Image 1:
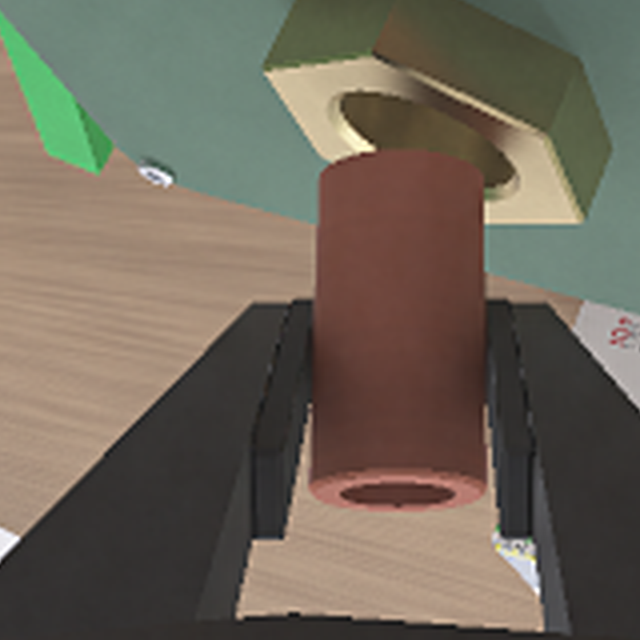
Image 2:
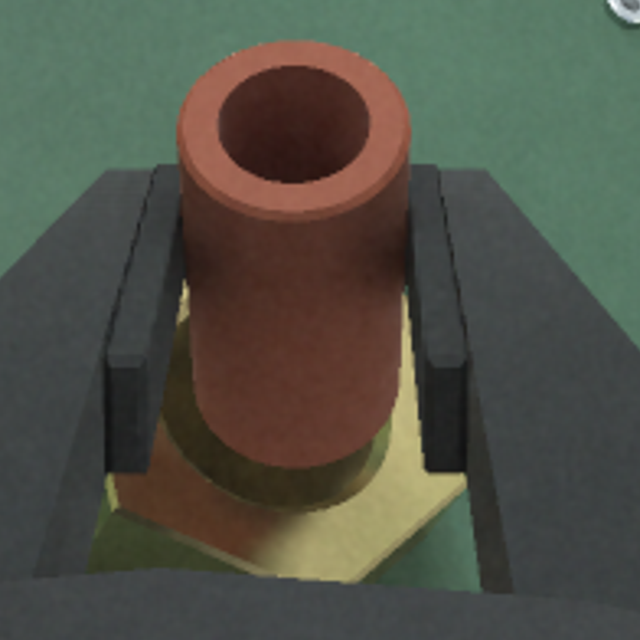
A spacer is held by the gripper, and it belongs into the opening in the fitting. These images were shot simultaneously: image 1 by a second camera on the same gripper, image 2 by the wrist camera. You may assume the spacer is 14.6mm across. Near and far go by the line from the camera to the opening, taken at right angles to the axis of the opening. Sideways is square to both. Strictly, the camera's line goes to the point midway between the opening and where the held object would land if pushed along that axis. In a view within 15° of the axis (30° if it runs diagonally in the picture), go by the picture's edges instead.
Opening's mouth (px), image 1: (422, 148)
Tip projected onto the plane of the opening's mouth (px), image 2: (276, 406)
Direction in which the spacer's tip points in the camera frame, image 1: [-0.01, -0.90, 0.43]
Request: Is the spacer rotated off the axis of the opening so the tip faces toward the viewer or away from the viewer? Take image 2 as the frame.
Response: Away
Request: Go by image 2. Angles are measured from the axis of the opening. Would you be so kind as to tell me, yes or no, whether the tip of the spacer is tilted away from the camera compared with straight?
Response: Yes
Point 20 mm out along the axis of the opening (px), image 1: (332, 348)
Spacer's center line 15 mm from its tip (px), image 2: (295, 246)
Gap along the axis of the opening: 4.1 mm
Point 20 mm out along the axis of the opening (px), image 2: (381, 234)
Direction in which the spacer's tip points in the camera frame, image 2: [-0.02, 0.72, 0.69]
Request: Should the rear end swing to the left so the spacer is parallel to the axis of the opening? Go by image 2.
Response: No
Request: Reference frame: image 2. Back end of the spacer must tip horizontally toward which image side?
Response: Right
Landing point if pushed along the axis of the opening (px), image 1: (419, 142)
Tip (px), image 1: (401, 181)
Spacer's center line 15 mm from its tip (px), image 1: (399, 346)
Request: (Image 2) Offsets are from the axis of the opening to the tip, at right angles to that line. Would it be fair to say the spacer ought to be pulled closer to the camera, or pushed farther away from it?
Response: pushed
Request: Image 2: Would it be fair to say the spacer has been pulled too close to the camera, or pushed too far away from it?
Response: pulled
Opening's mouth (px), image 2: (272, 393)
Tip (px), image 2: (297, 376)
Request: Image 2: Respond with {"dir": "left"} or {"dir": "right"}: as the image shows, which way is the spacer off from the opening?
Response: {"dir": "right"}
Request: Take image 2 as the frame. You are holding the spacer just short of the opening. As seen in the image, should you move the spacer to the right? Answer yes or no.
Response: No
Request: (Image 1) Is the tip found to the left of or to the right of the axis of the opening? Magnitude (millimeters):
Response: 0.5 mm left
